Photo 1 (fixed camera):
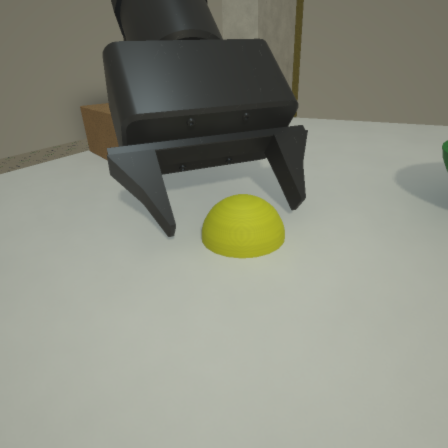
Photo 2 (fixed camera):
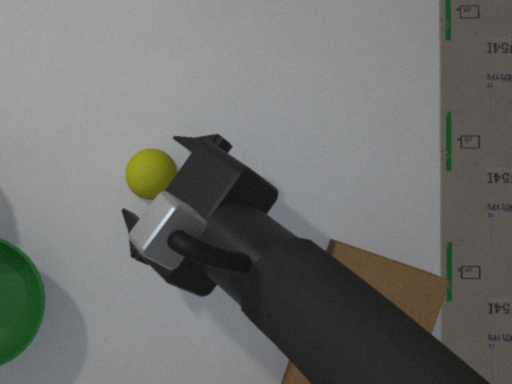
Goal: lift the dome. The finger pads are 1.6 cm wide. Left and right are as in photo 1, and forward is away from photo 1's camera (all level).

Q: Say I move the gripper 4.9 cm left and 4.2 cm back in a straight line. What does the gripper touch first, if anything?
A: The dome
